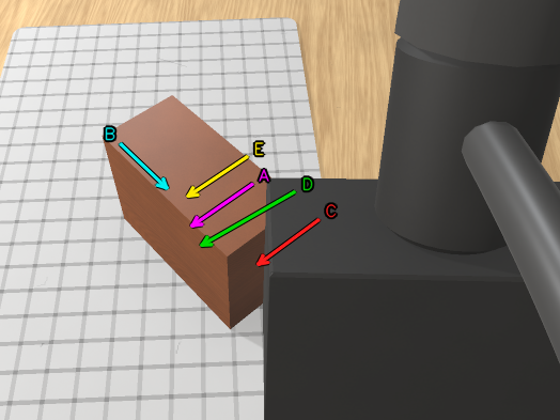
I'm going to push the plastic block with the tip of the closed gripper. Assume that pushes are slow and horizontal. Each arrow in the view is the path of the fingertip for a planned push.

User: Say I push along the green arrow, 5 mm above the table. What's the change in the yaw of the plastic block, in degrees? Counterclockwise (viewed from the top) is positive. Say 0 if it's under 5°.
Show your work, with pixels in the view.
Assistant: The push goes from (294, 192) to (202, 245).
In the view, it goes mostly left.
The center of mass is at (201, 211). Projected to the push's height, it's at (204, 243).
The push's line passes through the center of mass.
Pushing left, through the center of mass, slides it with almost no turn.
Answer: 0
